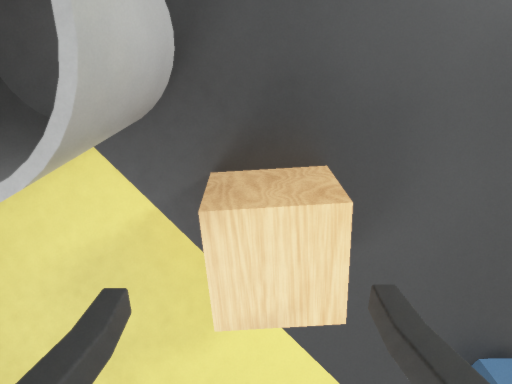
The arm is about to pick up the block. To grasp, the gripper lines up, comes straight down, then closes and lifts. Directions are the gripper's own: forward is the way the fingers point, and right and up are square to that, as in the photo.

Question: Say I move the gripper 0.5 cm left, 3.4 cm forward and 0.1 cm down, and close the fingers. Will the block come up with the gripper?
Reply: No.

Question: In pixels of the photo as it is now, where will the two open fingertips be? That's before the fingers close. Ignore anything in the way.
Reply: (143, 252) and (332, 250)
